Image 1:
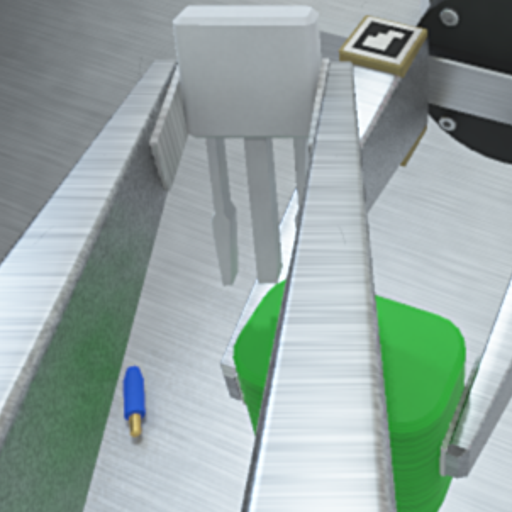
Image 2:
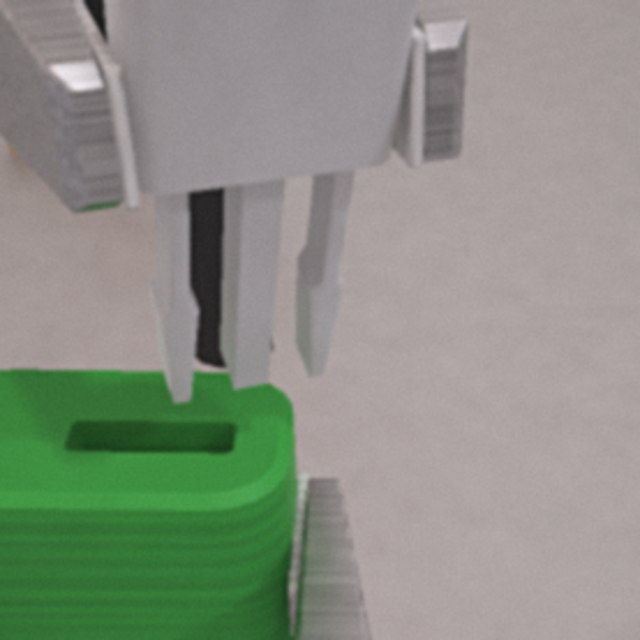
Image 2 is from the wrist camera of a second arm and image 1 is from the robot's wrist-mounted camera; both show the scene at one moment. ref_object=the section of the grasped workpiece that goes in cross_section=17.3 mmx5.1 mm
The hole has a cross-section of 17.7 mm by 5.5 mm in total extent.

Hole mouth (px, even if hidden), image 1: (327, 328)
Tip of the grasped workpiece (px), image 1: (270, 277)
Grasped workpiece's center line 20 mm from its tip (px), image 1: (261, 175)
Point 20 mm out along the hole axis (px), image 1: (317, 258)
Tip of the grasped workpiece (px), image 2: (244, 369)
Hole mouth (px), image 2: (151, 436)
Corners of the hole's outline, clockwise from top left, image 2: (72, 420), (238, 422), (233, 453), (62, 451)
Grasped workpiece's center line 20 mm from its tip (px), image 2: (251, 226)
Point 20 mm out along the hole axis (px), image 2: (125, 267)
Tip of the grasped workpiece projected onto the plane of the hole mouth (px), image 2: (250, 442)
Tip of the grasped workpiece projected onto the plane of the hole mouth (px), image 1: (277, 308)
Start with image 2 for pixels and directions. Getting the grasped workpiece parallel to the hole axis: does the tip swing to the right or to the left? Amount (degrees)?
4 deg right
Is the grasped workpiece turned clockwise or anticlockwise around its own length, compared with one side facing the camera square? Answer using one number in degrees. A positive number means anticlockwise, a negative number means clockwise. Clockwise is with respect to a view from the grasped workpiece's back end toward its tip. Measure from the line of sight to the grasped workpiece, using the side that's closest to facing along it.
18
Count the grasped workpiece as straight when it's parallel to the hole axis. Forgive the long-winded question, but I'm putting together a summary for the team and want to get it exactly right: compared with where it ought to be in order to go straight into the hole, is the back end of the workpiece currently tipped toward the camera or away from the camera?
Toward
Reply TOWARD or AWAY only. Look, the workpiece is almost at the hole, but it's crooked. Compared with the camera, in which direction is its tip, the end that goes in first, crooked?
AWAY
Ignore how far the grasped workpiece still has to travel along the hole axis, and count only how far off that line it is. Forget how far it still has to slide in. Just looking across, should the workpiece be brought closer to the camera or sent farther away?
farther away
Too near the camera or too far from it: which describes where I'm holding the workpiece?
Too near the camera.
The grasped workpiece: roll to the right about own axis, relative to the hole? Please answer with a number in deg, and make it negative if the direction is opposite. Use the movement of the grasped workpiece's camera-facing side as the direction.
21
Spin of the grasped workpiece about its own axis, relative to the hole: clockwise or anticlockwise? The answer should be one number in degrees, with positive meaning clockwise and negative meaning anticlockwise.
-21
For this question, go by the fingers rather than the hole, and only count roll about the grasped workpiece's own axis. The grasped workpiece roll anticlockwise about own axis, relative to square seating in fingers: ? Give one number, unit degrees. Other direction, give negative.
0
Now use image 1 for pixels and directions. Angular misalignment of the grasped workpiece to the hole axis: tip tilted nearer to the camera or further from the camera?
Nearer
